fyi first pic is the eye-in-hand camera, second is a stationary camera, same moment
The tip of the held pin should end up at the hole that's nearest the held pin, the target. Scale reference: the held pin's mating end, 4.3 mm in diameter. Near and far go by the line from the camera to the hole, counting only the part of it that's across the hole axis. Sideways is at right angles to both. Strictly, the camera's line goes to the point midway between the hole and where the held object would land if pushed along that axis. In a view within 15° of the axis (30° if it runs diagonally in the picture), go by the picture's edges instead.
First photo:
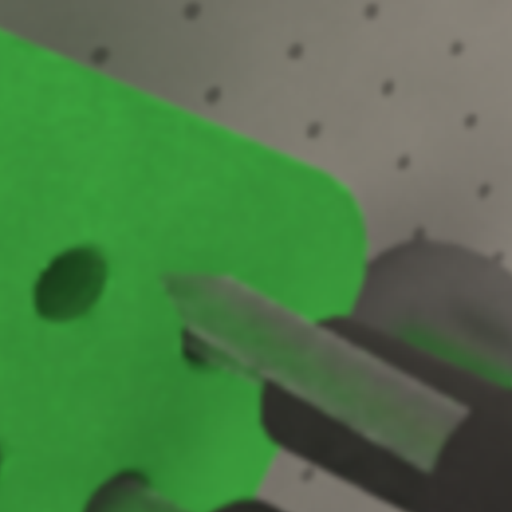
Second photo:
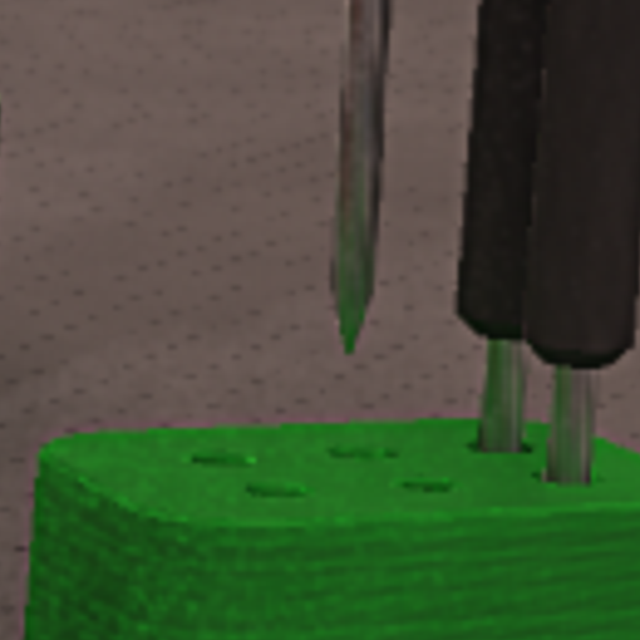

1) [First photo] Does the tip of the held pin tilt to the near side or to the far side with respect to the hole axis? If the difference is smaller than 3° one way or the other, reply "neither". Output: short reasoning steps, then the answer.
Tip at (162, 276)
30 mm back along its center line: (417, 423)
If it were straight, that would be at (439, 408)
The difference has a component of 11.4 px to the near side
At about 10.36 px/mm, that's 11.4 / 10.36 = 1.1 mm
Its rear end leans asin(1.1 / 30) = 2° that way, so its tip points to the far side
Answer: neither

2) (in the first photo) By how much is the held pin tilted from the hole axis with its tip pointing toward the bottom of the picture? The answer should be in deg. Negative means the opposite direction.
-3
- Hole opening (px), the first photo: (74, 286)
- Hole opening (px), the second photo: (362, 452)
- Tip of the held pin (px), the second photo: (348, 353)
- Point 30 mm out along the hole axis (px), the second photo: (386, 136)
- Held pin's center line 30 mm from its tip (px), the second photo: (366, 41)
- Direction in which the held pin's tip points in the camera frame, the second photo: [-0.07, 1.00, 0.07]
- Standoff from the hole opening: 8.8 mm
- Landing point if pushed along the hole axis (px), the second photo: (341, 445)
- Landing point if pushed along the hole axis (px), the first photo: (92, 242)

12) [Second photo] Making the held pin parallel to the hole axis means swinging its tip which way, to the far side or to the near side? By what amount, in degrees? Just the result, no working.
Near side, 3°
